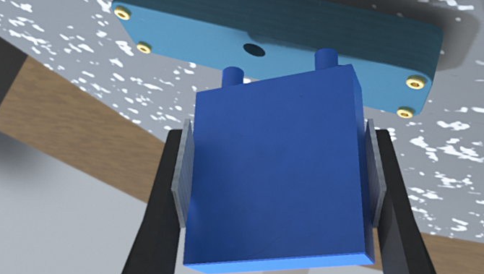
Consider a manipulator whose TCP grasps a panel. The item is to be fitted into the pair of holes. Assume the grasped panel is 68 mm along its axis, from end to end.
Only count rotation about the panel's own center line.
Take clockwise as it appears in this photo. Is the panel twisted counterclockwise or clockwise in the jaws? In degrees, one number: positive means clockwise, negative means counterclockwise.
-19
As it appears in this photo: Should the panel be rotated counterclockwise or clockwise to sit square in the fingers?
Clockwise
